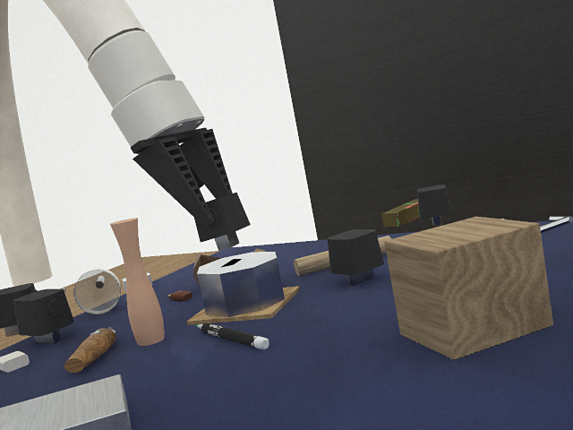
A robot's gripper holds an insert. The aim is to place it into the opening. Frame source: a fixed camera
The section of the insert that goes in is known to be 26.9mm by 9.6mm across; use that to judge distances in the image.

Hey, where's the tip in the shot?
[230, 247]
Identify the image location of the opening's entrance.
[232, 262]
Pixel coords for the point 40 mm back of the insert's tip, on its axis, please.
[214, 200]
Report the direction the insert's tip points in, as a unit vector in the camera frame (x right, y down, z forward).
[0.32, 0.95, 0.05]
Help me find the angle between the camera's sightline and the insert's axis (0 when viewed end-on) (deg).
86 degrees
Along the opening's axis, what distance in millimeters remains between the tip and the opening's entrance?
13.6 mm
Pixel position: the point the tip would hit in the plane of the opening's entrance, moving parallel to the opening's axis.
[233, 263]
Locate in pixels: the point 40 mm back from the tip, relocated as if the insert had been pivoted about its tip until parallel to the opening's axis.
[220, 199]
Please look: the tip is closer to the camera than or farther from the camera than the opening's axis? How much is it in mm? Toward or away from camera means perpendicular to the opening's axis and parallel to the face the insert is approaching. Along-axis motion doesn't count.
Can't tell exactly from this view: somewhere between 19.0 mm closer and 1.0 mm closer. A closer look or another angle would help.
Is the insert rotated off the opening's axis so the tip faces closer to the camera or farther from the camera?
closer
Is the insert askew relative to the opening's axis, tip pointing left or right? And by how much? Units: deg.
right, 7 degrees
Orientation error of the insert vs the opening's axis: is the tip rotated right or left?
right
